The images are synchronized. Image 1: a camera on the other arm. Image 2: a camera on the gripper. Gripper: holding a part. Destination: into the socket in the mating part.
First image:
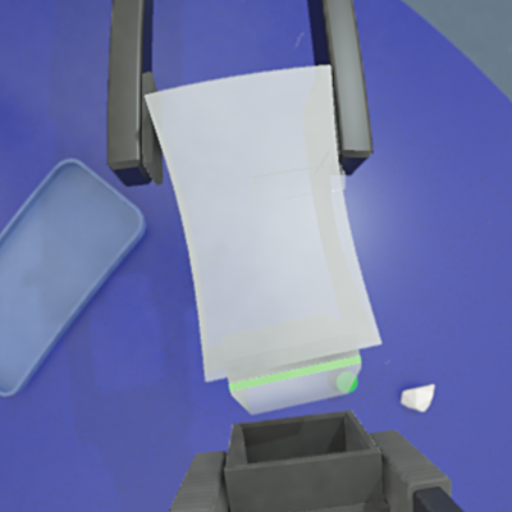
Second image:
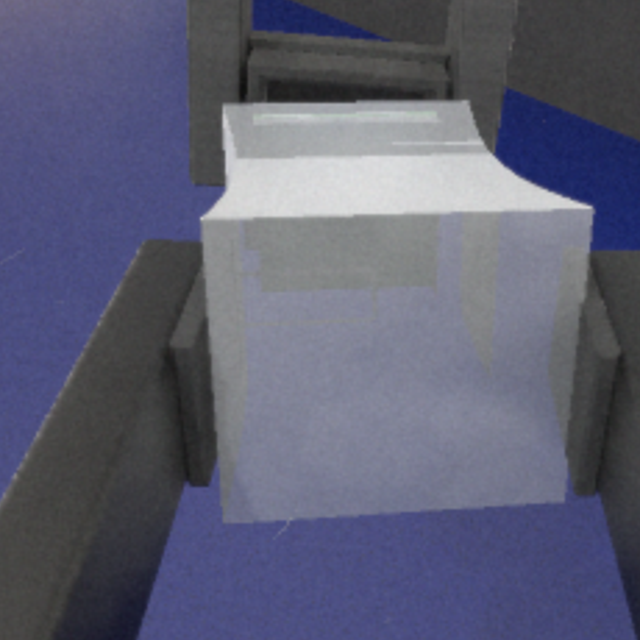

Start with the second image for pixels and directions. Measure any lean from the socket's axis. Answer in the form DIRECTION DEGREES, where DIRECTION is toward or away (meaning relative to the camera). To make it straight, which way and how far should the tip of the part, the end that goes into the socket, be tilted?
toward 5
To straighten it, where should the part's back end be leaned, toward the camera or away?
It should be leaned away from the camera.
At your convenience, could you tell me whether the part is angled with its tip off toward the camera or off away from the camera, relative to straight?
Away
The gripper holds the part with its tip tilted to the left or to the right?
The tip is tilted to the left.
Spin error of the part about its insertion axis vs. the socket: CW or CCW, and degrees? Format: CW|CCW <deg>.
CCW 4
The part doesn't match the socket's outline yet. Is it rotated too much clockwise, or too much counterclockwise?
It's rotated too much counterclockwise.
